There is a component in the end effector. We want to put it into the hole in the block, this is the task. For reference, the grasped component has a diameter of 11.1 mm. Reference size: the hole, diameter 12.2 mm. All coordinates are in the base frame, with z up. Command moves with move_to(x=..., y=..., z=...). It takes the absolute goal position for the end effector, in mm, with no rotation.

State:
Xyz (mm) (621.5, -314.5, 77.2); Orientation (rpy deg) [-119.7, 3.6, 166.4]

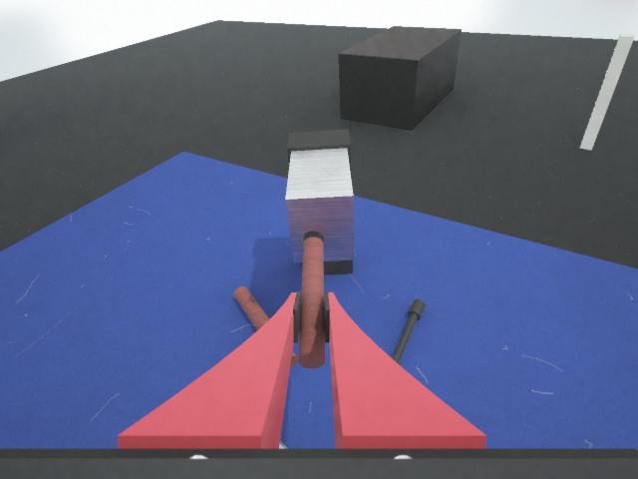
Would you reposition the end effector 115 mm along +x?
move_to(x=736.5, y=-314.5, z=77.2)
